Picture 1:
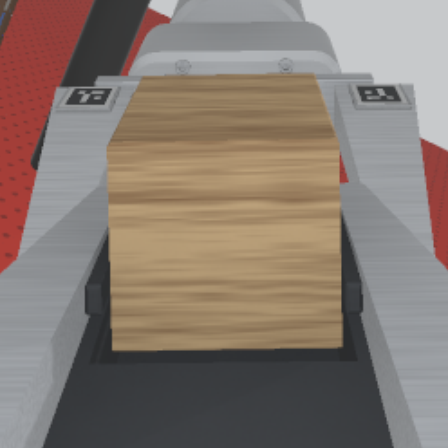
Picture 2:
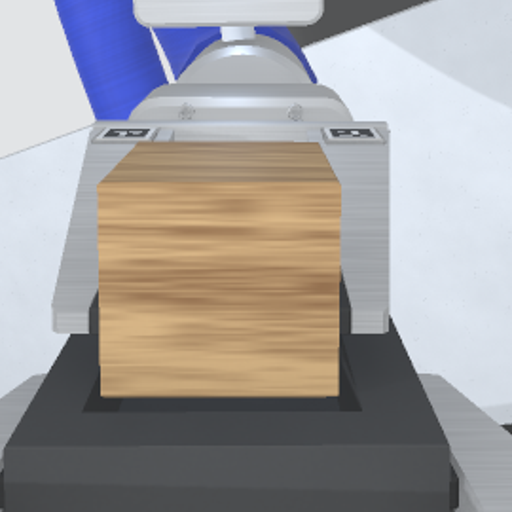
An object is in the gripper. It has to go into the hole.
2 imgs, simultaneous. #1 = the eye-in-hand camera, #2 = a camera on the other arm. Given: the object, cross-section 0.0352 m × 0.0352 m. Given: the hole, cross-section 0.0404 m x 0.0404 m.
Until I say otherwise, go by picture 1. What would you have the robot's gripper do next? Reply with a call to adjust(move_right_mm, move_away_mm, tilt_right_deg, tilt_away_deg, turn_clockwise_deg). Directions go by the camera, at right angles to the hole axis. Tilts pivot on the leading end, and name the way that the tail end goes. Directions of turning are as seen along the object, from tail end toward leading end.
adjust(-0.5, 0.6, 0, 0, 0)
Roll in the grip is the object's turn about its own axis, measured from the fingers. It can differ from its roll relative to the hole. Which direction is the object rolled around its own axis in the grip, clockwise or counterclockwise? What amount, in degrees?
0°
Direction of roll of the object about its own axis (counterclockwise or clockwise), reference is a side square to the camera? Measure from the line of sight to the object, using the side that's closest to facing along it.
clockwise
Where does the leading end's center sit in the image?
[229, 282]
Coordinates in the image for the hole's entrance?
[226, 281]
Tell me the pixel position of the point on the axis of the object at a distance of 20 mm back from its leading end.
[227, 172]
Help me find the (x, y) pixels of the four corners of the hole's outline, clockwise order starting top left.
[132, 225], [325, 222], [357, 360], [88, 364]
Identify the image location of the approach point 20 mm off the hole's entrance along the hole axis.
[224, 172]
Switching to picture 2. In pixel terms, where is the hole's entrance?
[227, 347]
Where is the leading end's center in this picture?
[224, 344]
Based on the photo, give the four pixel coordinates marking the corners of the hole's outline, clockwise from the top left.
[130, 301], [332, 301], [362, 411], [81, 412]
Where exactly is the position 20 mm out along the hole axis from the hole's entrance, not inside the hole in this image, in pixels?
[227, 233]
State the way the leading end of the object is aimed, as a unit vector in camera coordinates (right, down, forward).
[0.00, 1.00, 0.09]
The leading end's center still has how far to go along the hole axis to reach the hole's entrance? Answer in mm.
0 mm
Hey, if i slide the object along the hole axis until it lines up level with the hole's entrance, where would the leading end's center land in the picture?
[224, 345]
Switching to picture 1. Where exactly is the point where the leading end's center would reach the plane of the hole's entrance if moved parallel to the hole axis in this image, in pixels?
[229, 284]
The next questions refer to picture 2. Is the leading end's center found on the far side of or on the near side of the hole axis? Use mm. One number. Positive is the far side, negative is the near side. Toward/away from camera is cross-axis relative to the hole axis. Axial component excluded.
1
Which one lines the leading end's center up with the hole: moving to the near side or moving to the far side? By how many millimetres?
1 mm to the near side
